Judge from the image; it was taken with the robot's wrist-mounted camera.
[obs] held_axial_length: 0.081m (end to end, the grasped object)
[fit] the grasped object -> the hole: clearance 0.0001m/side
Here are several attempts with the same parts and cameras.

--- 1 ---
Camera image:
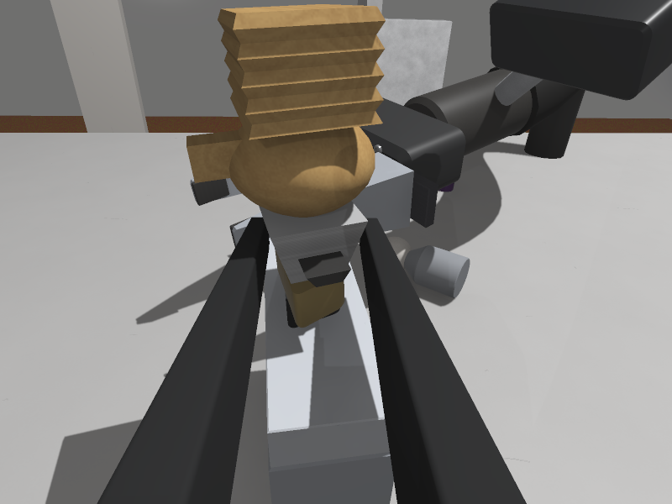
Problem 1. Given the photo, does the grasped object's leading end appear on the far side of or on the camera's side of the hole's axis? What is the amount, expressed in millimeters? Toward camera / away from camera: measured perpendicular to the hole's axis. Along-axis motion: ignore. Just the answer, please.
Camera's side, 2.8 mm

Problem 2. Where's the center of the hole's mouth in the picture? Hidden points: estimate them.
(310, 292)

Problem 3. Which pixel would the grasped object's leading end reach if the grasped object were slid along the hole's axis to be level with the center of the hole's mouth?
(311, 297)

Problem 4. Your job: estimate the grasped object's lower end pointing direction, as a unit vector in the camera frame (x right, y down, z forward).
[0.03, 0.85, 0.53]

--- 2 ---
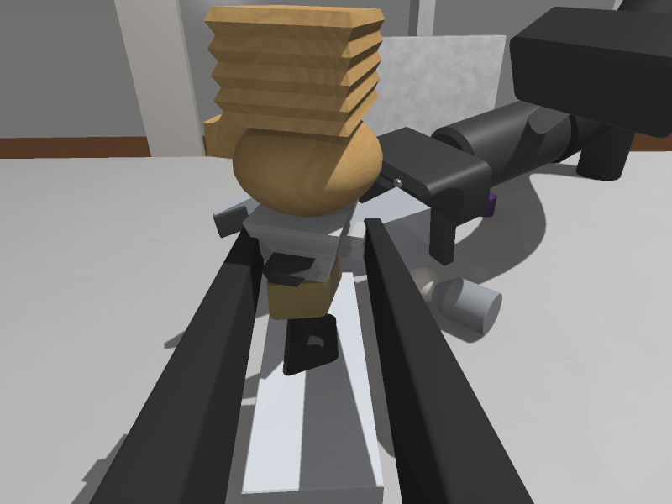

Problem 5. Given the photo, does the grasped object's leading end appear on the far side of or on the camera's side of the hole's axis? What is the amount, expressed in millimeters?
Far side, 6.1 mm

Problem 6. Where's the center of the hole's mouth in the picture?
(311, 337)

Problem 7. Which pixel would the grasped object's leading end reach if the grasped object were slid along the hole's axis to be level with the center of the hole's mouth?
(312, 325)

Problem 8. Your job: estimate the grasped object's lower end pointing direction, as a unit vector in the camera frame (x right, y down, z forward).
[-0.03, 0.85, 0.52]

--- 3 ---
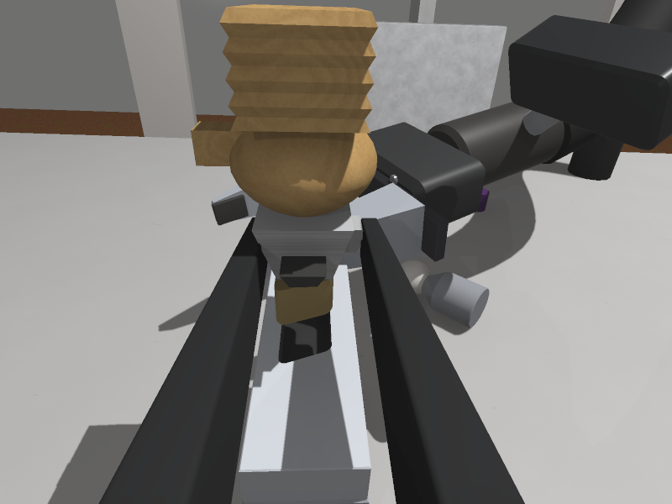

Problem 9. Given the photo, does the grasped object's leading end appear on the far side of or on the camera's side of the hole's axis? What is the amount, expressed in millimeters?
0.0 mm

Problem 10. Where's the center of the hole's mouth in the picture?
(306, 326)

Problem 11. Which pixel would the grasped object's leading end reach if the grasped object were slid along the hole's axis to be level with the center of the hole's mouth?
(306, 326)

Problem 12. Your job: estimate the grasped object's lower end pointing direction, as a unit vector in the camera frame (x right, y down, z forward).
[-0.03, 0.85, 0.52]

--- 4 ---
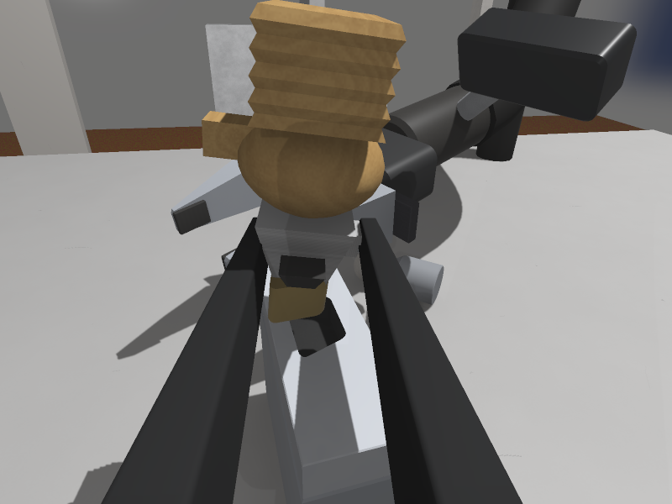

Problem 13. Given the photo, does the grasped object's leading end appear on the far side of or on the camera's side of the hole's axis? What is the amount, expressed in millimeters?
Camera's side, 0.8 mm

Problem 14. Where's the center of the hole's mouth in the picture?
(314, 319)

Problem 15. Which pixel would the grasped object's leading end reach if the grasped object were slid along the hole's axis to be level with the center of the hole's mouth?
(298, 321)

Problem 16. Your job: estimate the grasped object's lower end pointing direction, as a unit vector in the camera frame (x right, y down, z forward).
[-0.13, 0.84, 0.52]

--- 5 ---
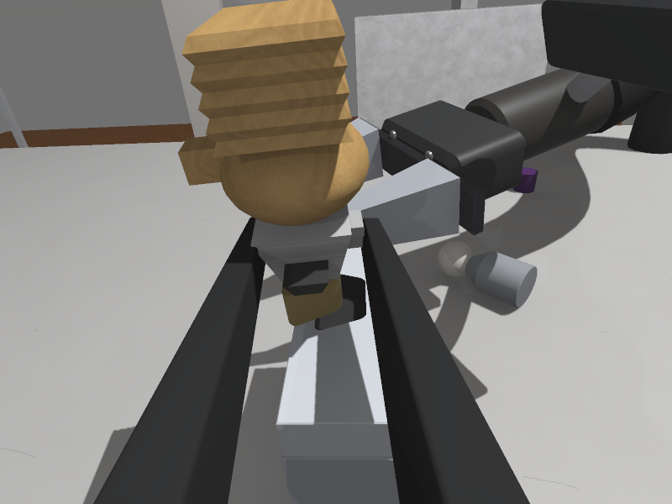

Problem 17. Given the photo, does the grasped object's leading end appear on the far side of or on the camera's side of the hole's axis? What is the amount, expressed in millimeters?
Camera's side, 5.6 mm

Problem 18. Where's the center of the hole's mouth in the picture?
(341, 297)

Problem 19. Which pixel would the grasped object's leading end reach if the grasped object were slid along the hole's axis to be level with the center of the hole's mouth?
(318, 309)

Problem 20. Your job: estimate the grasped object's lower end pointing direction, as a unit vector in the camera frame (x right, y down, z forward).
[0.09, 0.79, 0.60]

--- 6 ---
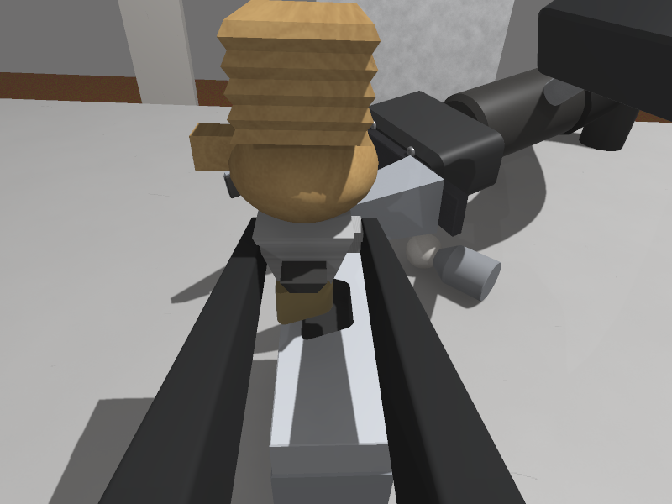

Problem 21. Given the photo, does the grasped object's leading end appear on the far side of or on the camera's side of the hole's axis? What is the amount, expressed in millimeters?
Camera's side, 1.8 mm

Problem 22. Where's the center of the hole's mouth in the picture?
(327, 302)

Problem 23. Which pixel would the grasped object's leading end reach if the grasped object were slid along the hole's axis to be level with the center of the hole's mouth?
(306, 306)

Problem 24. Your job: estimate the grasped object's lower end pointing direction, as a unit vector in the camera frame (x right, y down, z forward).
[-0.03, 0.81, 0.58]
